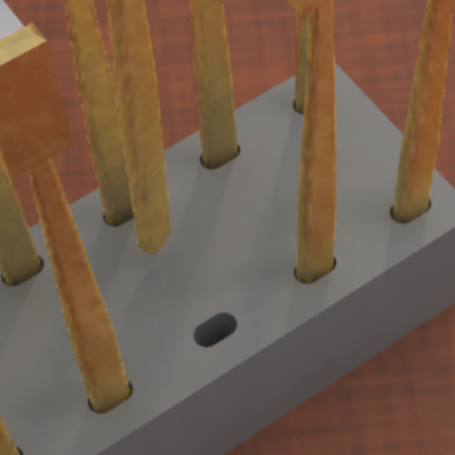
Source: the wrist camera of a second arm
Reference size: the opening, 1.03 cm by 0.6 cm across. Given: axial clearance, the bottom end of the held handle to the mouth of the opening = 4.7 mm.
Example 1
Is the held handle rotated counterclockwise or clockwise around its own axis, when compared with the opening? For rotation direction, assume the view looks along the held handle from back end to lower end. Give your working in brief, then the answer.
Across its lower end, its midline runs from [148, 253] to [163, 236]
Matched to the opening, that would run from [145, 250] to [165, 238]
So it's rolled about 17° counterclockwise
So: Counterclockwise
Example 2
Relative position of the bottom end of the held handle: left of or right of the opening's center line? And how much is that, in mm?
Left, 10.0 mm
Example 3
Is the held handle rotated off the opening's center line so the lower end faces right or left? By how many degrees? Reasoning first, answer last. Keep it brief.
Lower end at [155, 244]
50 mm back along its center line: [140, 120]
If it were straight, that would be at [130, 106]
The difference has a component of 8.0 px right
At about 5.36 px/mm, that's 8.0 / 5.36 = 1.5 mm
Its back end leans asin(1.5 / 50) = 2° that way, so its lower end points left
So: Left, 2 degrees
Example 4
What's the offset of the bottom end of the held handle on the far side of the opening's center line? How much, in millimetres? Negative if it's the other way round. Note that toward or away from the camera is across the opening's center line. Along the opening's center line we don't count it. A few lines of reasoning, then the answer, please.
Lower end at [155, 244], opening at [215, 329]
Gap along the axis ≈ 4.7 mm
Pushed straight in, it lands at [157, 255]
Its miss has a component of 82.1 px away from the camera
Scale that way ≈ 3.94 px/mm
Offset = 82.1 / 3.94 = 20.8 mm
So: 20.8
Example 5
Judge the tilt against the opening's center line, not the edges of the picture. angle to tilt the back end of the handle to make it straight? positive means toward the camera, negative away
-4°
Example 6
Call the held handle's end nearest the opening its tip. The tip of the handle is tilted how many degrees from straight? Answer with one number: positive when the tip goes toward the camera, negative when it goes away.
-4°
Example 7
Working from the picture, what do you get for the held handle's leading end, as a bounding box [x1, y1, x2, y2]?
[145, 235, 165, 254]
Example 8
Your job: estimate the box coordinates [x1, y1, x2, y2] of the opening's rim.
[193, 312, 237, 347]
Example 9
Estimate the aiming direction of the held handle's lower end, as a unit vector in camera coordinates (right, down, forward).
[0.00, 0.43, 0.90]
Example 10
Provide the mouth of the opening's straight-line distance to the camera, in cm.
27.5 cm
